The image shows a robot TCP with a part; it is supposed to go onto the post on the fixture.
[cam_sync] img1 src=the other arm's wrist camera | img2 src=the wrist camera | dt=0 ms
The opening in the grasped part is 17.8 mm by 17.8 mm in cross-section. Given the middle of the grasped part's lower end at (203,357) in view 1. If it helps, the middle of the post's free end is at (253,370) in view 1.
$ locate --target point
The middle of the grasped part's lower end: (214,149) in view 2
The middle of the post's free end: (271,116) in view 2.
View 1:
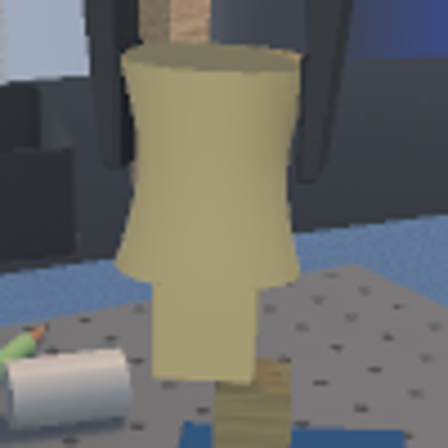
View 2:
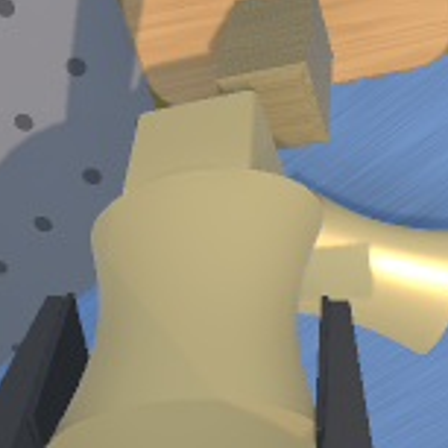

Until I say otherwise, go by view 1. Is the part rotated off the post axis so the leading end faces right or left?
Left
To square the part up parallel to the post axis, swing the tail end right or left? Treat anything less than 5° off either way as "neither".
neither
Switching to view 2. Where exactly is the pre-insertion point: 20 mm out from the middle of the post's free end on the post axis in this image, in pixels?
(261,180)
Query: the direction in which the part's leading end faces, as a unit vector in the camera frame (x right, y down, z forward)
[-0.05, -0.56, 0.83]
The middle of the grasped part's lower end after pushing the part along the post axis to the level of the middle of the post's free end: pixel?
(216,138)
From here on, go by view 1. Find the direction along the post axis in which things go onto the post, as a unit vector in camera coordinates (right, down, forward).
[-0.03, 0.94, 0.35]
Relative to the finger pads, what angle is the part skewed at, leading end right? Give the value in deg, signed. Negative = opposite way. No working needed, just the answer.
-3
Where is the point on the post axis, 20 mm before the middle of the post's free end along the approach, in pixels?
(255,284)
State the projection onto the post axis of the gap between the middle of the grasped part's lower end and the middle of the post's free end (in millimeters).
3.7
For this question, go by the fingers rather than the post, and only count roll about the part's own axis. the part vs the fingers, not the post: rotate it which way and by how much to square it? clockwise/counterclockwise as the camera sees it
clockwise, 12°
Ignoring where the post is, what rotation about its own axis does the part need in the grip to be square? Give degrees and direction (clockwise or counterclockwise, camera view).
12° clockwise
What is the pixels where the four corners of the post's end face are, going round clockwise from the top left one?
(225,358), (282,359), (282,382), (223,381)
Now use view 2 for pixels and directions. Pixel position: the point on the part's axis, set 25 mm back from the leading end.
(203,244)
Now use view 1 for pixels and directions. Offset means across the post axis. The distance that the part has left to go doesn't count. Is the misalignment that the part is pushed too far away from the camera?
No
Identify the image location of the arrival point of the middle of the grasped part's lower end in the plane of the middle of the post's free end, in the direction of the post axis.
(203,373)
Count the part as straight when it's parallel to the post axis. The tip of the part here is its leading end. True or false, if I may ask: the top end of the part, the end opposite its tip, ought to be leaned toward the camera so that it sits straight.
False
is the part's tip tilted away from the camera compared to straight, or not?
yes
